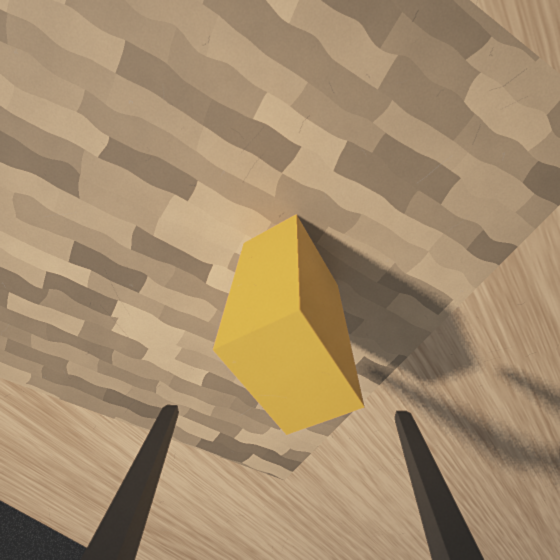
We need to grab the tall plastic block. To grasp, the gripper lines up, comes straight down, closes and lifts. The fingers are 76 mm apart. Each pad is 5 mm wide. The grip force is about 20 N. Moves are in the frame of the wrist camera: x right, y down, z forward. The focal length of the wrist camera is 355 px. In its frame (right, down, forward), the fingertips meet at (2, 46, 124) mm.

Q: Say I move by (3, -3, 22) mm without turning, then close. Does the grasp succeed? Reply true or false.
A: false

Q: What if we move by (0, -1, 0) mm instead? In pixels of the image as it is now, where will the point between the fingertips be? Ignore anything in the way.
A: (285, 409)

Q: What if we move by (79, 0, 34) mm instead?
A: (460, 382)

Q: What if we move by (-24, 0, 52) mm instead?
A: (236, 372)
